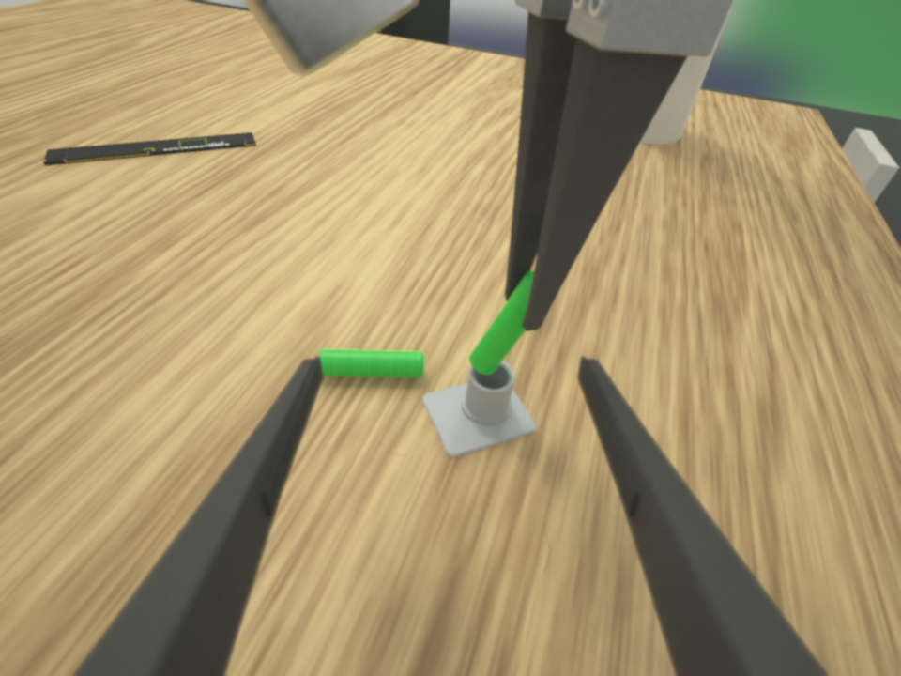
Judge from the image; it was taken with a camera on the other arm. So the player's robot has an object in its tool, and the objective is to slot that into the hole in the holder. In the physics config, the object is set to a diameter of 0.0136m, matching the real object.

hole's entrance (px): (492, 374)
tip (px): (480, 364)
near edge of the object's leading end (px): (479, 372)
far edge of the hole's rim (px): (494, 361)
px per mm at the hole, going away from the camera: 1.6
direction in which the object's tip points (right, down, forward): [-0.43, 0.66, 0.61]
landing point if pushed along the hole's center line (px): (480, 369)
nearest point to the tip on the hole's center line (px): (493, 369)
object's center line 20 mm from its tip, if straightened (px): (485, 332)

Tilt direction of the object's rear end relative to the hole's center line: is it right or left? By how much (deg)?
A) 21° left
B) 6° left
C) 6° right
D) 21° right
D

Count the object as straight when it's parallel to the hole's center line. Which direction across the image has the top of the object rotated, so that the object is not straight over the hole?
Right

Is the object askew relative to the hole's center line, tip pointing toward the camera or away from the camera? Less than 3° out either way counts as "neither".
toward

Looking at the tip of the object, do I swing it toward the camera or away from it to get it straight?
Away
